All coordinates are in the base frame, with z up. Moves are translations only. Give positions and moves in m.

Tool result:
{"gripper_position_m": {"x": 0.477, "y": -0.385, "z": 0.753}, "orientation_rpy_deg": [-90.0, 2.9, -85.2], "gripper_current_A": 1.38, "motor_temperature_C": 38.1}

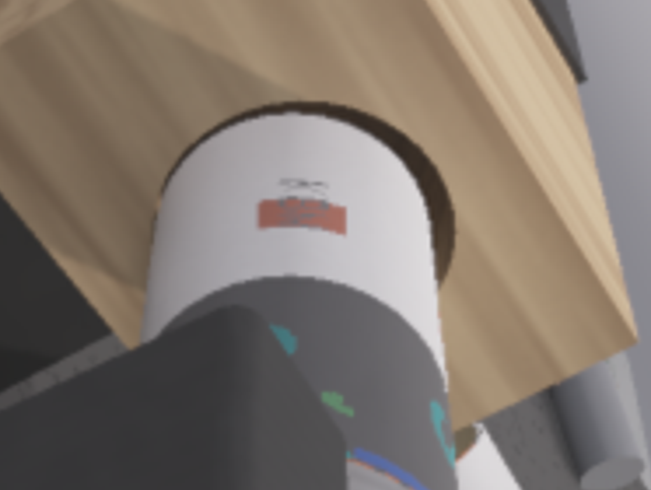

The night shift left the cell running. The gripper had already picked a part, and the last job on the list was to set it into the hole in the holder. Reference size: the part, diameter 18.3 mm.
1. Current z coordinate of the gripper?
0.753

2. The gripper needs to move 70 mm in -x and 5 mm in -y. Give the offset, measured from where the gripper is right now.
{"x": -0.070, "y": -0.005, "z": 0.000}
